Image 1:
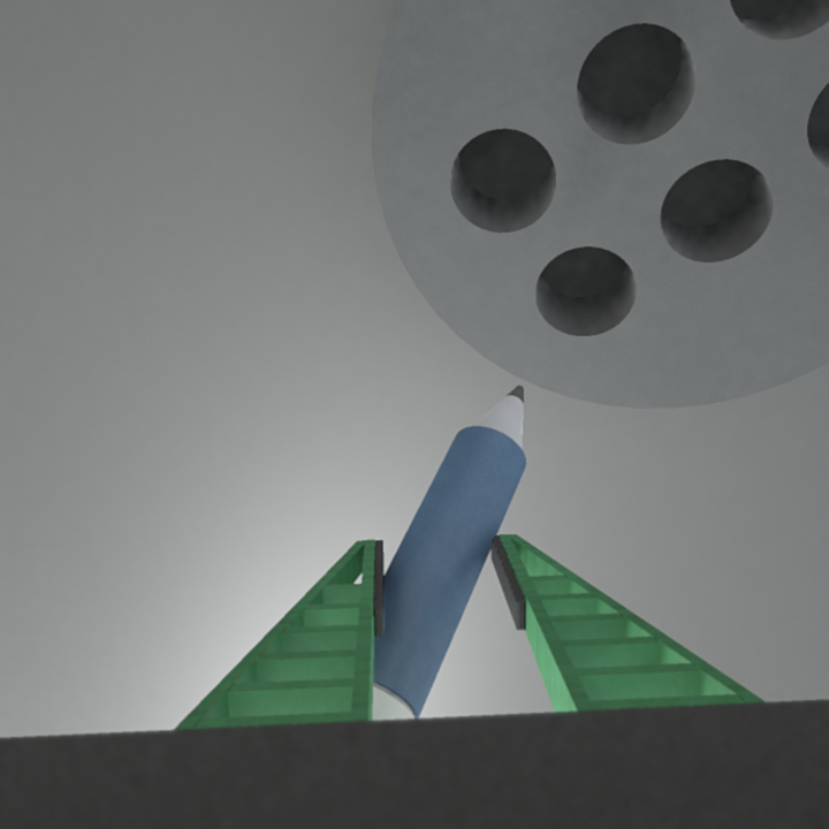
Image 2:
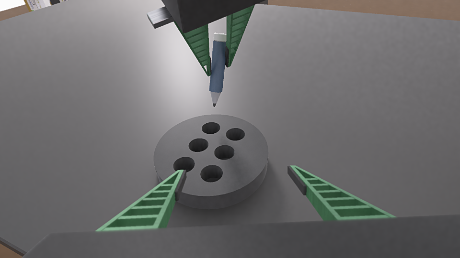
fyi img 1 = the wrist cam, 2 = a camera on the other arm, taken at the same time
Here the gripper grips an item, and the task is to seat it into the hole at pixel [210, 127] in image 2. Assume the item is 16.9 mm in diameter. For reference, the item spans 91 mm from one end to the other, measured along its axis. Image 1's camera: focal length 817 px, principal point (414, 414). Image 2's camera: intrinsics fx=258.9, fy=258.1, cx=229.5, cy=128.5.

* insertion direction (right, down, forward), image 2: [0.03, 0.76, 0.65]

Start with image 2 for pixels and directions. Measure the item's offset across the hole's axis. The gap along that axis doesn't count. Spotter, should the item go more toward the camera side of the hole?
Yes

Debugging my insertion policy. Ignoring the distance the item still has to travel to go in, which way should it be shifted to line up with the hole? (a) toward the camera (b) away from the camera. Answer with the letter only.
a
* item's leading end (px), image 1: (520, 387)
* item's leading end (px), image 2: (214, 106)
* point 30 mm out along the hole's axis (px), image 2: (209, 109)
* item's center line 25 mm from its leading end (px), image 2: (215, 88)
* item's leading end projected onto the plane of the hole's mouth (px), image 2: (215, 117)

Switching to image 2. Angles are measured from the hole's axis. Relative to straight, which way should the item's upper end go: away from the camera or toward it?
Its upper end should go toward the camera.

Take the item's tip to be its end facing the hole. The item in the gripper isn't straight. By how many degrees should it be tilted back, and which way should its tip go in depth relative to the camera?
18°, tip away from the camera
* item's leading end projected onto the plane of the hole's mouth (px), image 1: (522, 349)
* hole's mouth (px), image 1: (585, 293)

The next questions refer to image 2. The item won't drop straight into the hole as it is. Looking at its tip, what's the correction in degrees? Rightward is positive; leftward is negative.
+10°

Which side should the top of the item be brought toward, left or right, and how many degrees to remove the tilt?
Left, 10°
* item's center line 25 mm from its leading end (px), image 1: (484, 465)
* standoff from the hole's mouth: 17.9 mm

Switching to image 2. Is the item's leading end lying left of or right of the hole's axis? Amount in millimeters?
6.7 mm right

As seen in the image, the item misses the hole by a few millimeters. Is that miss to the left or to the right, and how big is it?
To the right, 6.7 mm

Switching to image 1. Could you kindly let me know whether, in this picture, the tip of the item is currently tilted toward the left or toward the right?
The tip is tilted toward the right.

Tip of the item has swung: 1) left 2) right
2

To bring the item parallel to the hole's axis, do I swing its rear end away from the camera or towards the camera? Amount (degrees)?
12° towards
